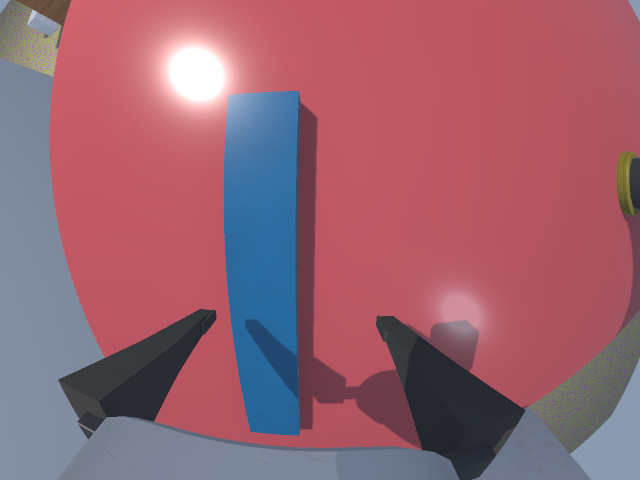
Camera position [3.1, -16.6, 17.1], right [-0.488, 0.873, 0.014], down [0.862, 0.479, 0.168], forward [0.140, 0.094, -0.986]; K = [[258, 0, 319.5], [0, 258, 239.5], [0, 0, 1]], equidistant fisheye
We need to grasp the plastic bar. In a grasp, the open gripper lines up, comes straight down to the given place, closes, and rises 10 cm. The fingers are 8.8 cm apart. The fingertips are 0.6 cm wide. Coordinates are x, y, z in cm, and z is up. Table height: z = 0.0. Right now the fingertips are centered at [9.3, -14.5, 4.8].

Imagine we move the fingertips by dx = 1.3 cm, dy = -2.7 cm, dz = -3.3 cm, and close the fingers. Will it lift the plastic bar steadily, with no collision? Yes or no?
Yes
